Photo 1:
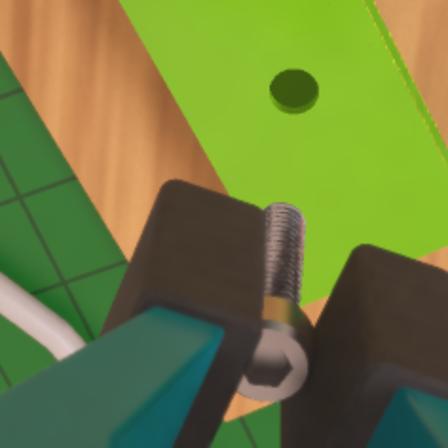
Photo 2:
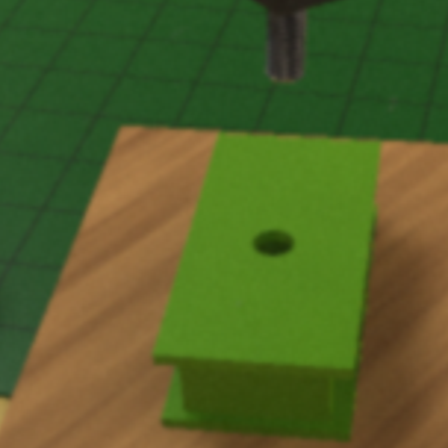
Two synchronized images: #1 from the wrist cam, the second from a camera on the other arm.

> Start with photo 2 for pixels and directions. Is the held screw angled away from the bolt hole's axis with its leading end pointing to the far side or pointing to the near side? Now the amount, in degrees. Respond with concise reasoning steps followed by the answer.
Leading end at (285, 73)
10 mm back along its center line: (286, 11)
If it were straight, that would be at (284, 9)
The difference has a component of 1.3 px to the near side
At about 3.2 px/mm, that's 1.3 / 3.2 = 0.4 mm
Its tail end leans asin(0.4 / 10) = 2° that way, so its leading end points to the far side
Answer: far side, 2 degrees
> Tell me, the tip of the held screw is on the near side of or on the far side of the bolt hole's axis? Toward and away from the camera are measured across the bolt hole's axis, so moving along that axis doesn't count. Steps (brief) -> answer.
Photo 2: leading end at (285, 73), bolt hole at (273, 242)
Photo 1: leading end at (281, 223), bolt hole at (294, 91)
Let g be the gap along the axis, d the offset away from photo 2's camera, and s the offset to the right in photo 2
s ≈ 2.5 mm
In photo 2 it looks 25.5 mm out along the axis: 0.81 g + 0.59 d = 25.5
In photo 1 it looks -1.7 mm across the axis (right is positive): 0.55 d - 0.84 s = -1.7
Solving: g = 31.0 mm, d = 0.7 mm
Answer: far side
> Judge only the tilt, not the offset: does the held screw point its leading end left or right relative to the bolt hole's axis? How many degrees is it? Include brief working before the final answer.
Leading end at (285, 73)
10 mm back along its center line: (286, 11)
If it were straight, that would be at (284, 9)
The difference has a component of 2.8 px right
At about 6.79 px/mm, that's 2.8 / 6.79 = 0.4 mm
Its tail end leans asin(0.4 / 10) = 2° that way, so its leading end points left
Answer: left, 2 degrees
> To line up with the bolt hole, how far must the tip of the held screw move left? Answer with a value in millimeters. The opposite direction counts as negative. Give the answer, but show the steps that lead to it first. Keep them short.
Leading end at (285, 73), bolt hole at (273, 242)
Gap along the axis ≈ 31.2 mm
Pushed straight in, it lands at (288, 240)
Its miss has a component of 14.4 px right
Scale that way ≈ 5.76 px/mm
Offset = 14.4 / 5.76 = 2.5 mm
Answer: 2.5
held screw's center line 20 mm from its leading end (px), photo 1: (268, 335)
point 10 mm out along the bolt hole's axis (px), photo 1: (294, 123)
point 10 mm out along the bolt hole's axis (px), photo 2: (272, 193)
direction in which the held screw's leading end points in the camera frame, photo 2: [-0.03, 0.64, 0.77]
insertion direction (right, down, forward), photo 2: [0.01, 0.67, 0.74]
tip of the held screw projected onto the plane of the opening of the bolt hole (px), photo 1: (282, 103)
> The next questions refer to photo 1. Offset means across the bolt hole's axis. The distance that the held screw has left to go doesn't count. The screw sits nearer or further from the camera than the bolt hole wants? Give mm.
Further, 2.0 mm.
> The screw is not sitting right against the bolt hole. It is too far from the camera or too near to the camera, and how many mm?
Too far from the camera, by 2.0 mm.
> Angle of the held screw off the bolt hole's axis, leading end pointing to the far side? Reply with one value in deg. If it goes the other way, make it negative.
1
